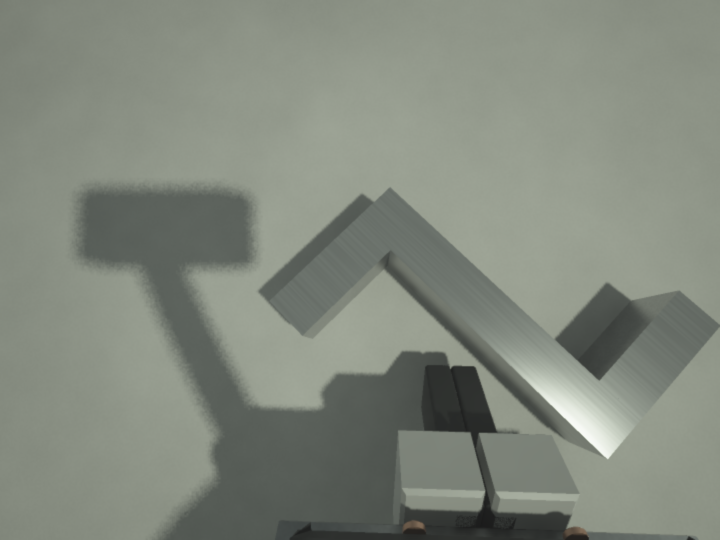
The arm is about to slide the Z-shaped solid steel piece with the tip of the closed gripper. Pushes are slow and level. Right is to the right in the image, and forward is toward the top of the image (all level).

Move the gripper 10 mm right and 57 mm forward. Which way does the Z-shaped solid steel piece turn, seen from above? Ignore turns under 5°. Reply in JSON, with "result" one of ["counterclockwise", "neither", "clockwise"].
{"result": "clockwise"}
